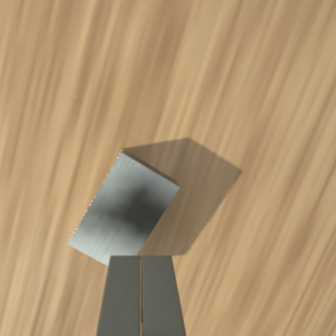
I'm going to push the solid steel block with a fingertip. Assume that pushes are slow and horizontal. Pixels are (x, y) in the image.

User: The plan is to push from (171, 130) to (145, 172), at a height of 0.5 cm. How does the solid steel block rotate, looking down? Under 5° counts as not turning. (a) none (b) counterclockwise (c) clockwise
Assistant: a
